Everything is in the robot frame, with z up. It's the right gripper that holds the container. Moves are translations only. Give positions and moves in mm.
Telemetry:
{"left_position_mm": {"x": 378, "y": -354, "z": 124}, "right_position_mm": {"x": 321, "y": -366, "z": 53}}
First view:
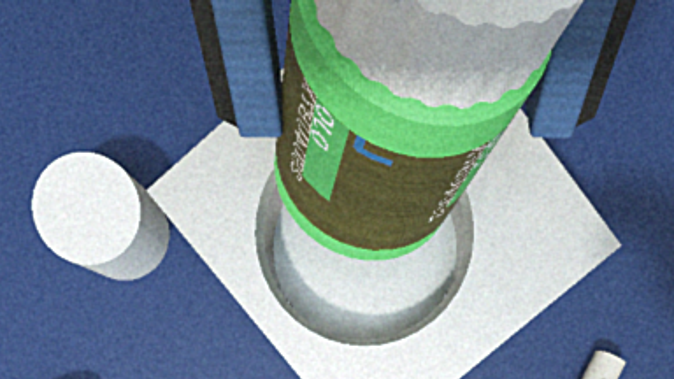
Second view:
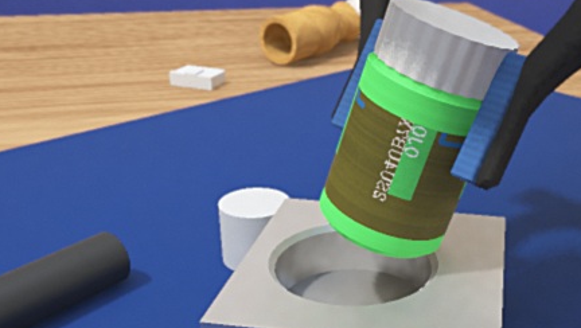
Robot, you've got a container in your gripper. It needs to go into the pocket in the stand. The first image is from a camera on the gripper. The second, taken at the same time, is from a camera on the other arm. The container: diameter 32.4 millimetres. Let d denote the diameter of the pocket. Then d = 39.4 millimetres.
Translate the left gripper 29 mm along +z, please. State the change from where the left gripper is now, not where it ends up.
{"x": 0, "y": 0, "z": 29}
